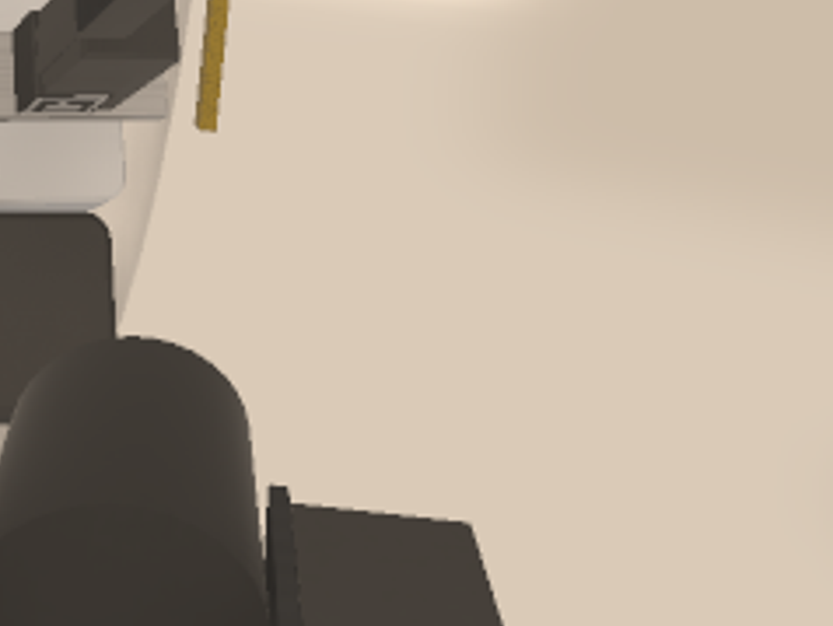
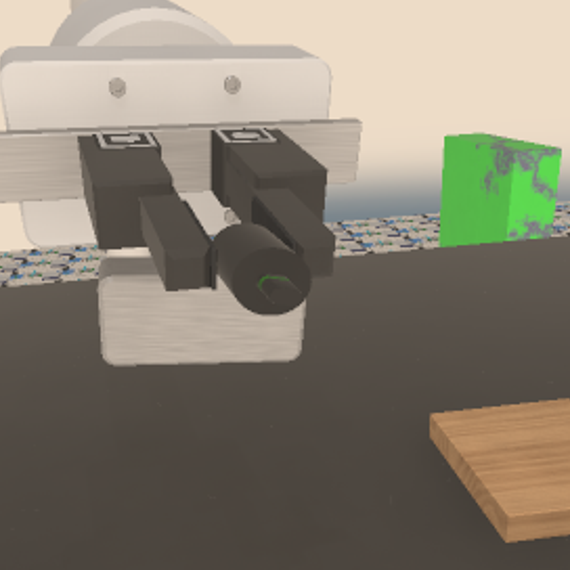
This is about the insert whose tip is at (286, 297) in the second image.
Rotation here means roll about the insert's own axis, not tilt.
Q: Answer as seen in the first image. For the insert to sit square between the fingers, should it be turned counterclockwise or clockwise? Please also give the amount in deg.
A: Clockwise, 12°
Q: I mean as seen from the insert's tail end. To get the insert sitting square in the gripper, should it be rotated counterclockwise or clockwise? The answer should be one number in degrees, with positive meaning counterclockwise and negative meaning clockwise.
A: -12
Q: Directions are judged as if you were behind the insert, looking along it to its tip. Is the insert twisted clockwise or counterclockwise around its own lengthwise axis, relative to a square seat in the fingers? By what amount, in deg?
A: Counterclockwise, 12°
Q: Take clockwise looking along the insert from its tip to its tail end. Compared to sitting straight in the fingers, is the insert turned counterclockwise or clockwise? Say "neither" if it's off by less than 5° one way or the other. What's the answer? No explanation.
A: Clockwise
